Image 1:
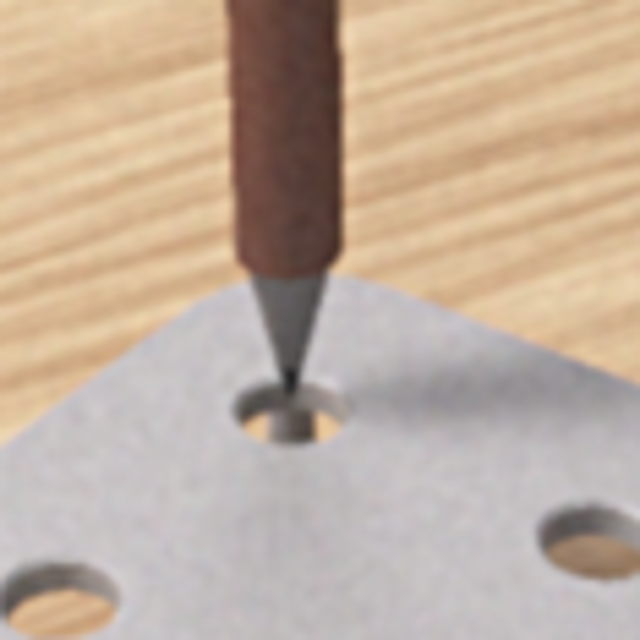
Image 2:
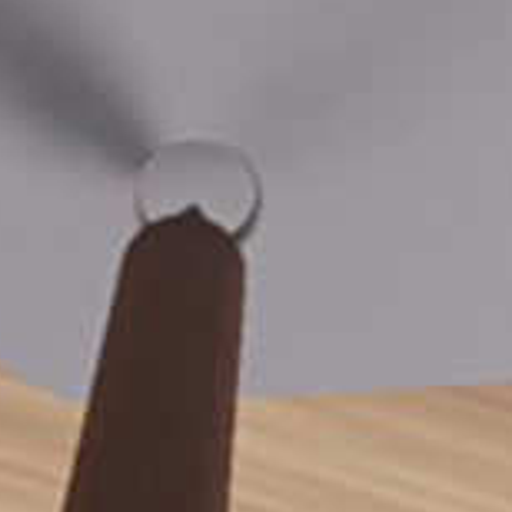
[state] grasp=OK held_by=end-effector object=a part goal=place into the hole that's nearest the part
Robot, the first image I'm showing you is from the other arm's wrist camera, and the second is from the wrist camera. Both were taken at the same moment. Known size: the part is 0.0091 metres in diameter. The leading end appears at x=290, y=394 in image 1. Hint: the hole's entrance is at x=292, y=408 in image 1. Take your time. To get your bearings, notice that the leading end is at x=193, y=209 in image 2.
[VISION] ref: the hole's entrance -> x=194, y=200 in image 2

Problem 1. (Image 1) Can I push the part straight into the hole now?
Yes. It's lined up and straight, so slide it straight in.
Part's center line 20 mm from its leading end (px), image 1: x=287, y=193
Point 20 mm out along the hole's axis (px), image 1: x=289, y=209
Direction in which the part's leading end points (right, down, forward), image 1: [0.04, 0.78, 0.63]
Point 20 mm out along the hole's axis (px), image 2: x=180, y=291
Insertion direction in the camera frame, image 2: [0.11, -0.45, 0.89]
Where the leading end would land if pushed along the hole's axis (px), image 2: x=194, y=203
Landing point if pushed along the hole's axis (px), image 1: x=290, y=407
